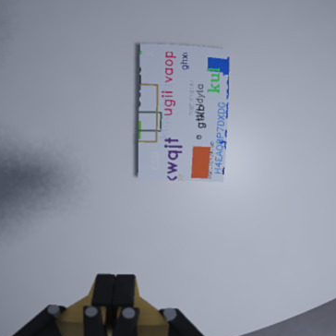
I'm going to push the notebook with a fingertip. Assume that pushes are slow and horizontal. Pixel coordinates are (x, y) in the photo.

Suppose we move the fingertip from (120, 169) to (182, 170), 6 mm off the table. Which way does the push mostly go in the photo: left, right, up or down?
right

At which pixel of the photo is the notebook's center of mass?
(183, 112)

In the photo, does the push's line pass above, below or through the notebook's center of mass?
Below it

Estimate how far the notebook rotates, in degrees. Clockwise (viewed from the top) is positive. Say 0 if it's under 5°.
-30
